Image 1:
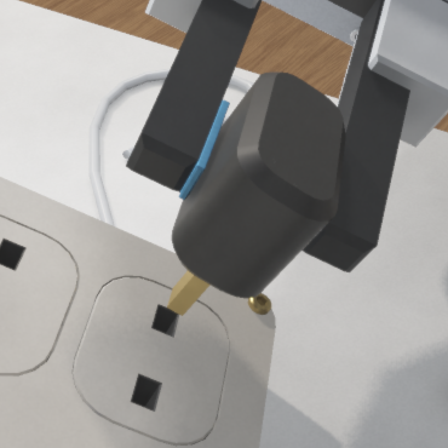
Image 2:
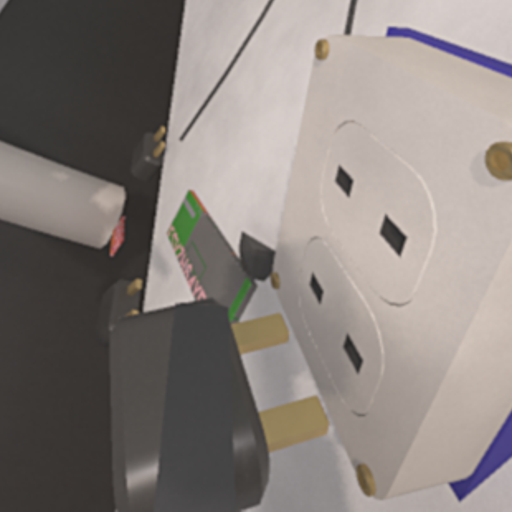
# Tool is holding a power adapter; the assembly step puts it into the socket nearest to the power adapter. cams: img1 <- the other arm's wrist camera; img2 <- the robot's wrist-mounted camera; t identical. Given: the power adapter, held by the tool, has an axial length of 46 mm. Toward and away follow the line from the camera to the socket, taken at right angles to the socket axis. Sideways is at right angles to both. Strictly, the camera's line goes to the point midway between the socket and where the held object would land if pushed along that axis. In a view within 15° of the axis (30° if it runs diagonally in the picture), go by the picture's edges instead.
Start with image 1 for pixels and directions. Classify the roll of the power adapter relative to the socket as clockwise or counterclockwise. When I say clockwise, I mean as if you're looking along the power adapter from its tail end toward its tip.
Clockwise

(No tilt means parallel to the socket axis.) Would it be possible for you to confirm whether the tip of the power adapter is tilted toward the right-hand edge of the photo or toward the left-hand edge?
It is tilted toward the left-hand edge.

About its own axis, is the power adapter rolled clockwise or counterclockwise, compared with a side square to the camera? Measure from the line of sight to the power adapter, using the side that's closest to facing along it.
Counterclockwise

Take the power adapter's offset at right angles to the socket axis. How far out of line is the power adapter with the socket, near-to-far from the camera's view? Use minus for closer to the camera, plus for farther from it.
+12 mm

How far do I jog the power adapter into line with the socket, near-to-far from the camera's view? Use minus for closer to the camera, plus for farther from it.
-12 mm

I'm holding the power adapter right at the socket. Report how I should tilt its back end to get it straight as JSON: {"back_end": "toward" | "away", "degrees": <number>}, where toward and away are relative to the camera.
{"back_end": "toward", "degrees": 3}
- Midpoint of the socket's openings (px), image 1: [156, 355]
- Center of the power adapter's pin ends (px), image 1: [186, 270]
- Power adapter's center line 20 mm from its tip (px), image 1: [233, 215]
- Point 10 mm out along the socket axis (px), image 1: [172, 329]
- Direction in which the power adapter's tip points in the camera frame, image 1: [-0.50, 0.59, 0.63]
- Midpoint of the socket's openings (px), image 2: [332, 318]
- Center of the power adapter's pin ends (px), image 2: [302, 366]
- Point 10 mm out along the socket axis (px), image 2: [301, 322]
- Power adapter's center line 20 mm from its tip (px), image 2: [225, 387]
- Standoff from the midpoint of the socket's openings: 16 mm
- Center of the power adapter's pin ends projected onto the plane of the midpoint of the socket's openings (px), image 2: [358, 356]
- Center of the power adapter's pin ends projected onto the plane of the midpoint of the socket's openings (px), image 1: [161, 311]
